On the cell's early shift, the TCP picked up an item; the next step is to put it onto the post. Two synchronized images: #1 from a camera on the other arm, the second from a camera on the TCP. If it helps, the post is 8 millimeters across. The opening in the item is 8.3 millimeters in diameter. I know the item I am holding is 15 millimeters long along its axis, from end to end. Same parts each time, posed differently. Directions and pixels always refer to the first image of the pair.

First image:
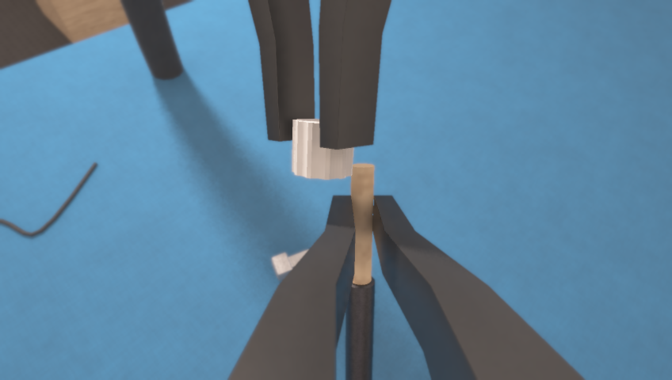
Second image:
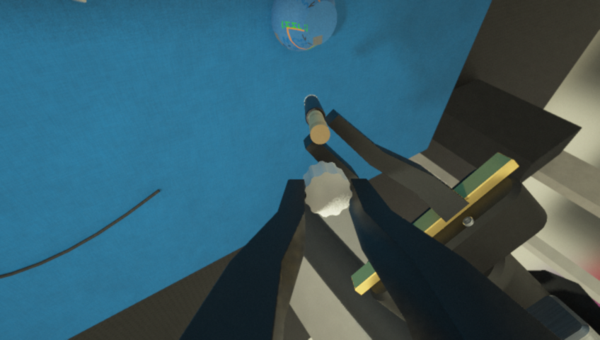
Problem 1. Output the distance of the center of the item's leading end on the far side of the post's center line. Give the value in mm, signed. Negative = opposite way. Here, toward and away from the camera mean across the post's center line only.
-15.3

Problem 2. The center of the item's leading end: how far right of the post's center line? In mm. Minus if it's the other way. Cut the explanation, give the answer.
-13.0

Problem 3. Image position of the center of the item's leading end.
(322,172)

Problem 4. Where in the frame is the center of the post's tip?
(362,165)

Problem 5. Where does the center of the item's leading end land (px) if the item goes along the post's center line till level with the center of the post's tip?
(322,174)

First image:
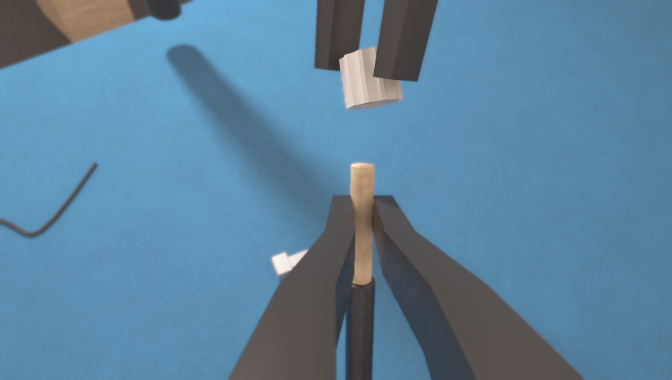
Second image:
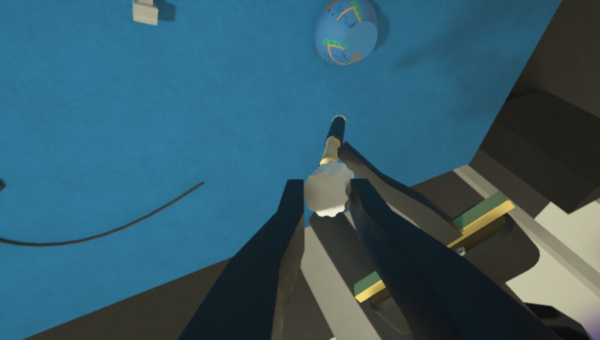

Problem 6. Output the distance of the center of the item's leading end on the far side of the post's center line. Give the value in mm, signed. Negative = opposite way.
-2.7

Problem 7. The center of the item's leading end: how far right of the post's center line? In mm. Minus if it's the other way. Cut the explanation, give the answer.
3.3

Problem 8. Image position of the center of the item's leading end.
(374,104)

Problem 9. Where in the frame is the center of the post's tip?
(362,165)

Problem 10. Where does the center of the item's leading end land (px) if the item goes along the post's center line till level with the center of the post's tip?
(372,167)

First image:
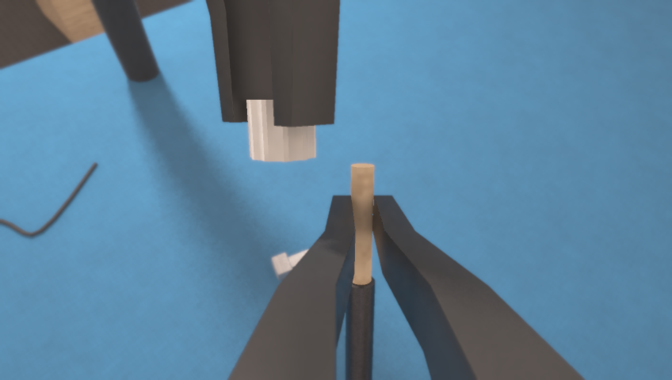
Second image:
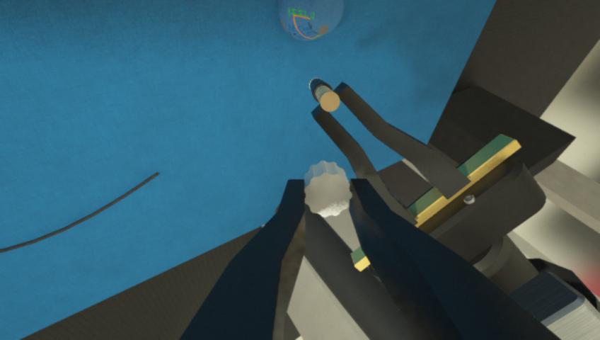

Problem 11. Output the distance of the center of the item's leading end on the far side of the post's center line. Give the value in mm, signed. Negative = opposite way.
-21.1

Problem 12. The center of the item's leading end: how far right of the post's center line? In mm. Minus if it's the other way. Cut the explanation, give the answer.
-24.2

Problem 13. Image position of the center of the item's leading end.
(283,156)

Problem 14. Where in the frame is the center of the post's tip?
(362,165)

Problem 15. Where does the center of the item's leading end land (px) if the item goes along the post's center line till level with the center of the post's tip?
(284,179)
